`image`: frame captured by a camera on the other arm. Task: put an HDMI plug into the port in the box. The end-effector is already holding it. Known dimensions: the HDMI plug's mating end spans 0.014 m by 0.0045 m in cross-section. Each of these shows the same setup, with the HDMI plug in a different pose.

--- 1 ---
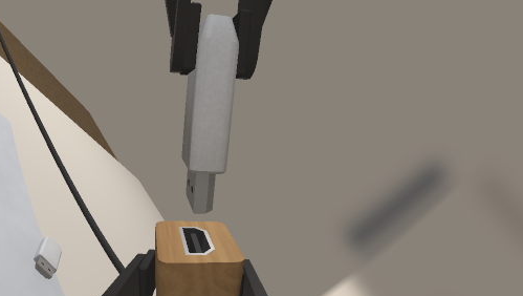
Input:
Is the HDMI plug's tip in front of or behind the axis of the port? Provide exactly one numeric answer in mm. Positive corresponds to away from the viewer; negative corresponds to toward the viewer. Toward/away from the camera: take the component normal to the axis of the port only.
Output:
0.0
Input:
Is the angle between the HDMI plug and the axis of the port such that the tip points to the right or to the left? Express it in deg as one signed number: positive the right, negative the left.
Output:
0
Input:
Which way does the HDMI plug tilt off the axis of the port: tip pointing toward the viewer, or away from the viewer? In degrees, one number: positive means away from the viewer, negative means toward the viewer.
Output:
0
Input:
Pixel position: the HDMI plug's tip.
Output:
(198, 203)

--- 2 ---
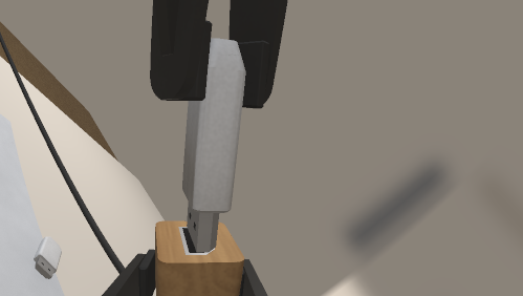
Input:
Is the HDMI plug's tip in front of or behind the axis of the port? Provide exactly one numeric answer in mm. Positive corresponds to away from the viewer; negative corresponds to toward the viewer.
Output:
-5.5
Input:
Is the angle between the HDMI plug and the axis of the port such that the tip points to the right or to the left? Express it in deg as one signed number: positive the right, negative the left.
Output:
0
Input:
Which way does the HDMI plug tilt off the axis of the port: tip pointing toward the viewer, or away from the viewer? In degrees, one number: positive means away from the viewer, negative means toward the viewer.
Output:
0
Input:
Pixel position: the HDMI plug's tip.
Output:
(201, 238)

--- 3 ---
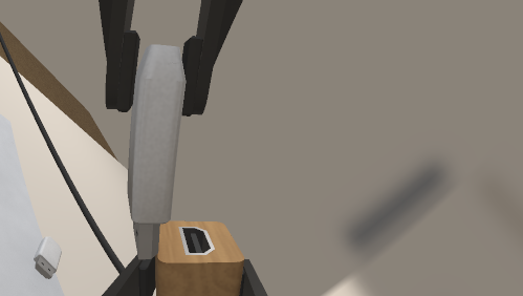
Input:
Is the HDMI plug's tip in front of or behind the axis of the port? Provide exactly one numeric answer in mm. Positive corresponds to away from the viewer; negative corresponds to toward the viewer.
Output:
-4.7
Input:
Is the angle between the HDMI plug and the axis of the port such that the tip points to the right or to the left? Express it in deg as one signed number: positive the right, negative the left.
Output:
-3
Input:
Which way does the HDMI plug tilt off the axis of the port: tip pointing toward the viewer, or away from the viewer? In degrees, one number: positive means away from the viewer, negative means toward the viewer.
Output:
6
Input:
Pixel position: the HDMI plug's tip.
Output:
(145, 242)

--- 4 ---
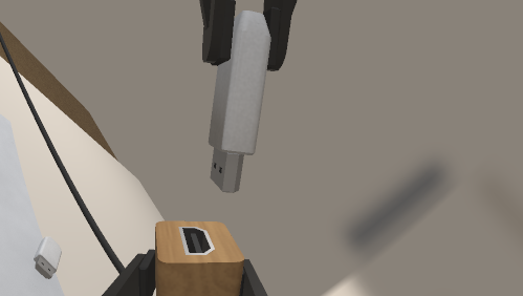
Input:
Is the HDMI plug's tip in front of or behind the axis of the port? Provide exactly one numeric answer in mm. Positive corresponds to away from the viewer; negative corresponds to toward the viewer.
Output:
5.3
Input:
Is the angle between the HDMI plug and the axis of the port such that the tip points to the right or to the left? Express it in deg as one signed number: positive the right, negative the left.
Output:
-2
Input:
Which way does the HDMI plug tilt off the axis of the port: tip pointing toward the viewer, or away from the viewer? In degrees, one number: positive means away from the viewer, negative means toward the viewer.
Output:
-1
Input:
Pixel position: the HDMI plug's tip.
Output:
(224, 185)

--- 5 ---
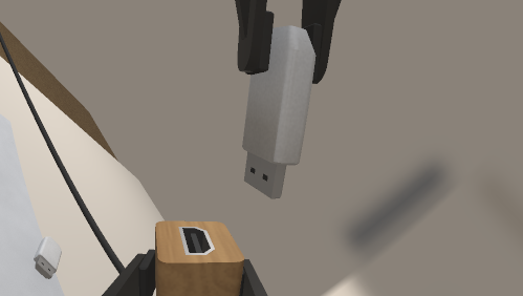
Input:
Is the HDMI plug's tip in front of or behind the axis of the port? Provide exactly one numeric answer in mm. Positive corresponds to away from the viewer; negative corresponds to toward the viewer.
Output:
11.4
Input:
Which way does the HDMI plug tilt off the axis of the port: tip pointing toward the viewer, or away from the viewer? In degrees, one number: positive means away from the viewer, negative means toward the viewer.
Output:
4
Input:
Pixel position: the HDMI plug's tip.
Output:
(263, 189)

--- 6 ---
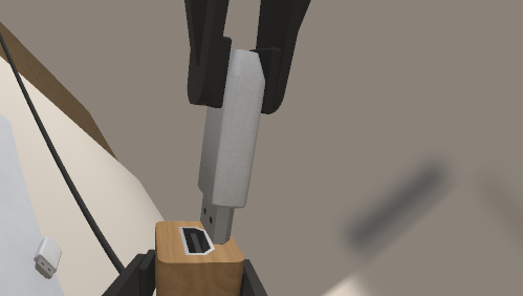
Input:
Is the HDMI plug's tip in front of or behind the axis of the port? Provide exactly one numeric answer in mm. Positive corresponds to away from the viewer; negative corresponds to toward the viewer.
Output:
0.2
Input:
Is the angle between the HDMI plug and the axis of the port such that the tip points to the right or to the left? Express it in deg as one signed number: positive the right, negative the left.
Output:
-2
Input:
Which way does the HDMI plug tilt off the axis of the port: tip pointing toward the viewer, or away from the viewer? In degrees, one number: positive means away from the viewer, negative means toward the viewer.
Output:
-1
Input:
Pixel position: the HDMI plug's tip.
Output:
(214, 232)

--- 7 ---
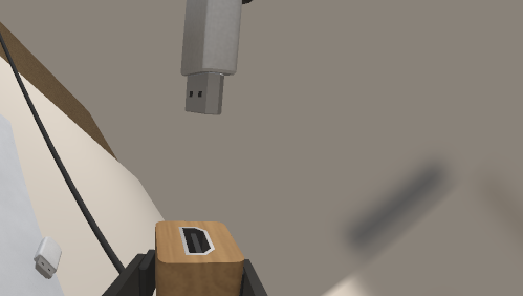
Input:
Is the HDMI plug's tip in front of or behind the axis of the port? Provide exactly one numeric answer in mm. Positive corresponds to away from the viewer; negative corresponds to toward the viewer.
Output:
4.2
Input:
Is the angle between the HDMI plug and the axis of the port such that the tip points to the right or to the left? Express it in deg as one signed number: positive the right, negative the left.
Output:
1
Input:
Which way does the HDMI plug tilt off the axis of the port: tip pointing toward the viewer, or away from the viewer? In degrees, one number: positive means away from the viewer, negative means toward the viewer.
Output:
1
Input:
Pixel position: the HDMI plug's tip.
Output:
(203, 113)
